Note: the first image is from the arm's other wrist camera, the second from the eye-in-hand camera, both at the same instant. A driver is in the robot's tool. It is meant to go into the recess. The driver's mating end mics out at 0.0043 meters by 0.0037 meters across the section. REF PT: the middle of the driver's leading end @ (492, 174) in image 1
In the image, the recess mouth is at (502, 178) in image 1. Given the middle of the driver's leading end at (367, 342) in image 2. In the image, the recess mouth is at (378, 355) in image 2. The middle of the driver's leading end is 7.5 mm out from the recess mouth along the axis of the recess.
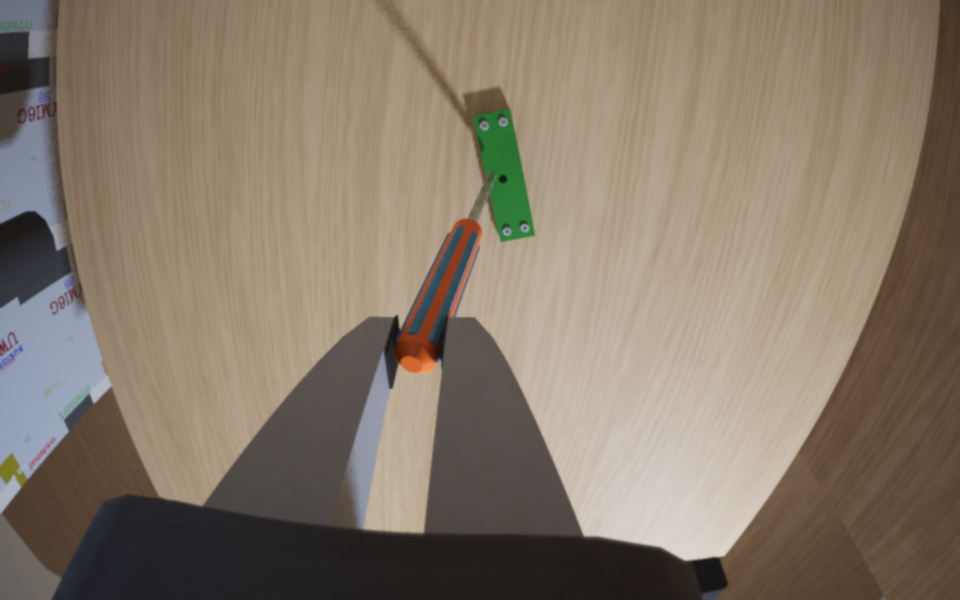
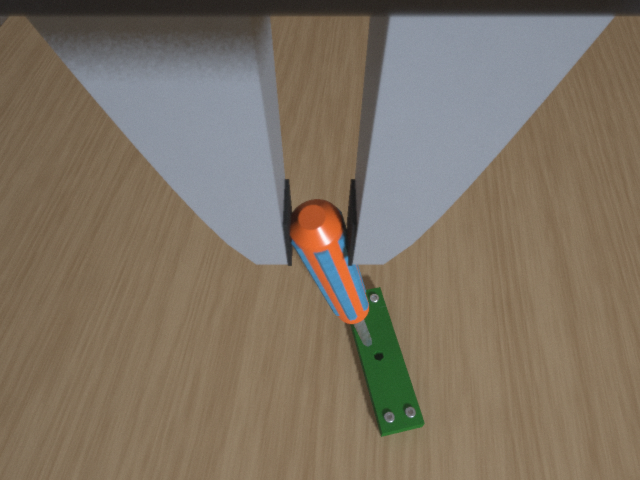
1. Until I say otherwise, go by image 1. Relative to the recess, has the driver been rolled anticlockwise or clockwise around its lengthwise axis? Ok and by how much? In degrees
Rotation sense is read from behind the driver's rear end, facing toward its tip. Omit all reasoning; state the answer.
Clockwise, 12 degrees

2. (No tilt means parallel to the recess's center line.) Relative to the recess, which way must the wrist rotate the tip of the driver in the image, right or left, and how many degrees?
Left, 9 degrees

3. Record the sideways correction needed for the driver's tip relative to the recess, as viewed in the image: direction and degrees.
Left, 9°

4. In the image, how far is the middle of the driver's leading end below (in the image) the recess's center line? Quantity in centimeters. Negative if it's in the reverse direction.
-0.34

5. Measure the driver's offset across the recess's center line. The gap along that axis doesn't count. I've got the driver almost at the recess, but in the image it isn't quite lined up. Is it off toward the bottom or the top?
top

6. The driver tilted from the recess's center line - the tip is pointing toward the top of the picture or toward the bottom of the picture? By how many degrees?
Up, 11 degrees

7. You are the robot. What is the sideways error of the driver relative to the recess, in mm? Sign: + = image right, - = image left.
-5.2 mm

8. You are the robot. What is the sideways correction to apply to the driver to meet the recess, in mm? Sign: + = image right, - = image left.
+5.2 mm
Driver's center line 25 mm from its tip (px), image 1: (483, 195)
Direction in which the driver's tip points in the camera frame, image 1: [0.18, -0.59, 0.79]
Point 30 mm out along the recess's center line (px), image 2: (384, 328)
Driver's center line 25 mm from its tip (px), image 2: (362, 329)
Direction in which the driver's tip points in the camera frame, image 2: [0.18, 0.39, 0.90]
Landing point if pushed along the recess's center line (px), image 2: (366, 348)
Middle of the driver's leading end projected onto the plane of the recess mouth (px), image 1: (492, 172)

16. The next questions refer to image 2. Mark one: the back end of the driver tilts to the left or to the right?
left

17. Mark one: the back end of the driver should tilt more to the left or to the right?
right

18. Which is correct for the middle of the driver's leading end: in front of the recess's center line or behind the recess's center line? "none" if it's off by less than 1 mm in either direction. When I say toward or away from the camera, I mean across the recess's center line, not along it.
Behind

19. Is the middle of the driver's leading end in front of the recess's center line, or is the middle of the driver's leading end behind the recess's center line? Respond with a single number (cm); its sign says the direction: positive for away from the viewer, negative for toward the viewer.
0.21
